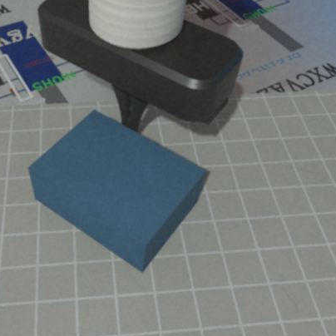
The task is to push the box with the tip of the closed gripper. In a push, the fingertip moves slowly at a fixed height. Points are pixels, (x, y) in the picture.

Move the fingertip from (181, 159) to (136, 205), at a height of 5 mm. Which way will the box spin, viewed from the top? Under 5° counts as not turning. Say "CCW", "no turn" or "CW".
CW
